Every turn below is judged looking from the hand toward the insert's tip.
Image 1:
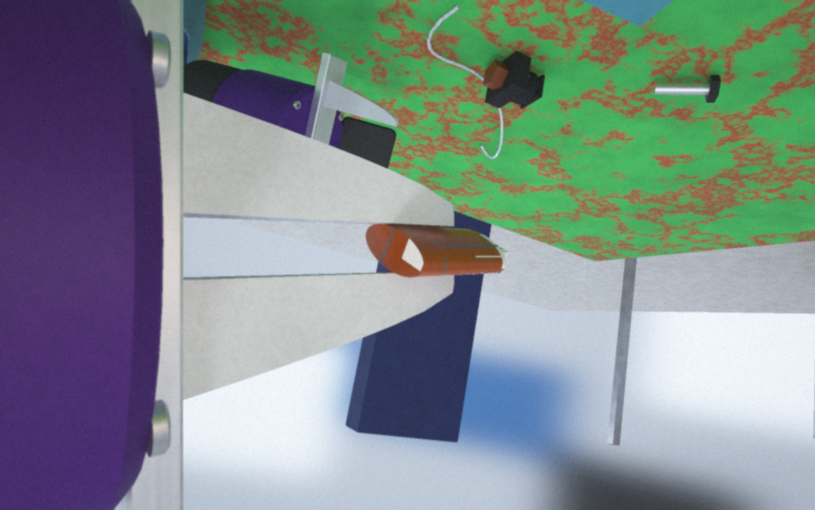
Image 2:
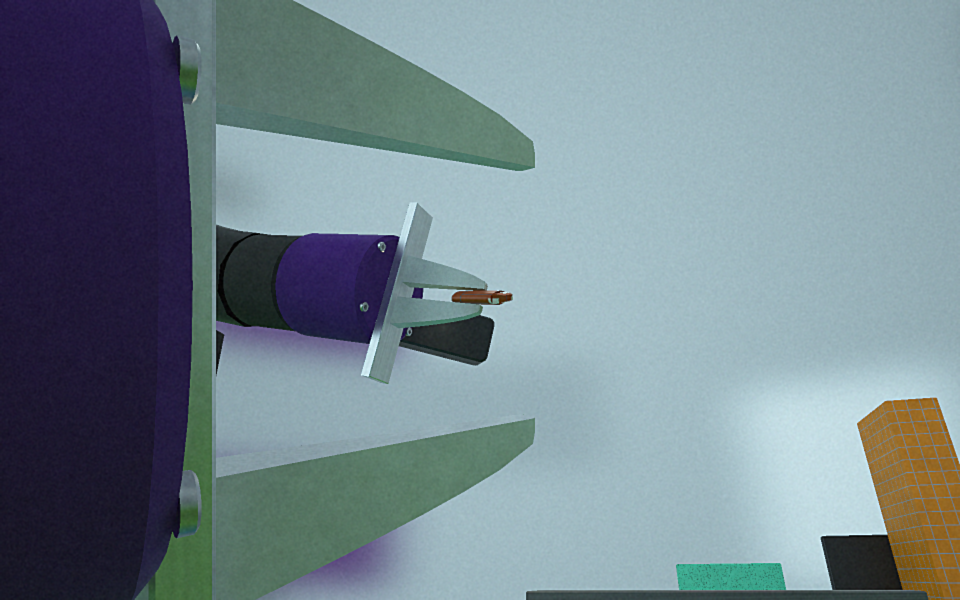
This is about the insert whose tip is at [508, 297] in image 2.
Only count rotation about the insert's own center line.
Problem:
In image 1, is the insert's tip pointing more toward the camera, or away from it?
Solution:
away
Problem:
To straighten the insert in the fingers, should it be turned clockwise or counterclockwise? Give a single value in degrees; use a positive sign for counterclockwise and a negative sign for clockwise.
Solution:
26.6
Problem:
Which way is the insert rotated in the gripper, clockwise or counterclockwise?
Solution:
clockwise
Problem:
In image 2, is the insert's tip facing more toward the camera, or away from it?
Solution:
toward
